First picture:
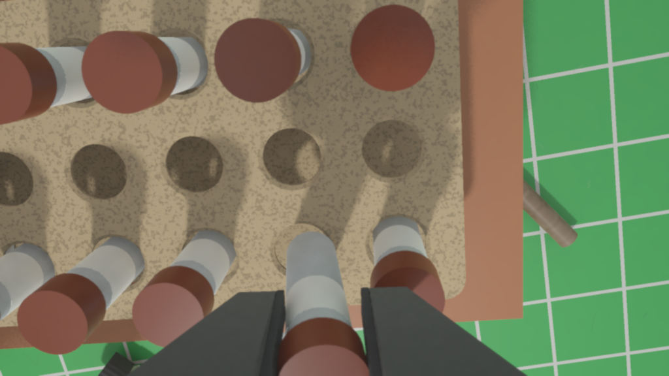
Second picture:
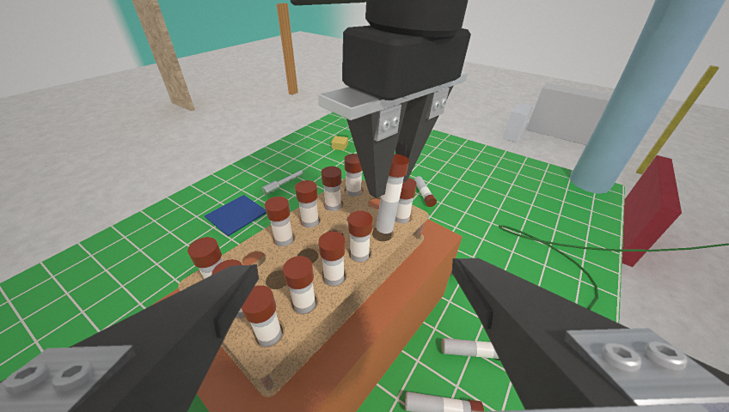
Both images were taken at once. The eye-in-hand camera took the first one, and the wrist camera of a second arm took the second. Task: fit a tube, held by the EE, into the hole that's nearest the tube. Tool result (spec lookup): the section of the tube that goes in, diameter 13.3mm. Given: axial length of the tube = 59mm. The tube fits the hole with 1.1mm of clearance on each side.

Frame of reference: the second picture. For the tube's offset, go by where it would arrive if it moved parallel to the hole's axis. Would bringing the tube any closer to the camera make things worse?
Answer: No
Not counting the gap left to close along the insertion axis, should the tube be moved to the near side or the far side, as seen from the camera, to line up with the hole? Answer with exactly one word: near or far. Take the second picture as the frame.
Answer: near
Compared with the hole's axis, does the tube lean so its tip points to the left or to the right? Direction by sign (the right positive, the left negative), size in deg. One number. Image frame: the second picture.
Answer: -4
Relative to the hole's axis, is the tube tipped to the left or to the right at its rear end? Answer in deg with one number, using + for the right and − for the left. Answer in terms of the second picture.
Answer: +4
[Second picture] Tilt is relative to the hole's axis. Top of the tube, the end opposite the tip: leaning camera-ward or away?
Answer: Away
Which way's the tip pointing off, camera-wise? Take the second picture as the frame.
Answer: Toward the camera.
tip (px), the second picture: [384, 228]
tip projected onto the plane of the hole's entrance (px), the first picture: [311, 249]
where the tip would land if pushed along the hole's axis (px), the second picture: [384, 231]
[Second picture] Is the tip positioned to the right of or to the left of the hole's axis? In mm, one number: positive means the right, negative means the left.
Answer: +1.4
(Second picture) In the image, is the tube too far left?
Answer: No
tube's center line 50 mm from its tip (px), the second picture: [394, 171]
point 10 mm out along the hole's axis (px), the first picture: [297, 265]
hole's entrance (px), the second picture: [382, 233]
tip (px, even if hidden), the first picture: [311, 253]
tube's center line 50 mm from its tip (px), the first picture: [321, 355]
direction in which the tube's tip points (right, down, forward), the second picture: [-0.11, 0.82, 0.57]
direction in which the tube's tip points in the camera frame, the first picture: [-0.09, -0.26, 0.96]
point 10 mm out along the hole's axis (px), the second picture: [382, 223]
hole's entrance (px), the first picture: [301, 251]
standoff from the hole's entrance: 2.5 mm
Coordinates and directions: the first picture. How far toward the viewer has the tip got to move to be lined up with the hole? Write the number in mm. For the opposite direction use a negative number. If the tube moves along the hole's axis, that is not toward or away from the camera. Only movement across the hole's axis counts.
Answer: -1.1
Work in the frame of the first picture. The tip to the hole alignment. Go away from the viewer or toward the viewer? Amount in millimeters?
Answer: away, 1.1 mm
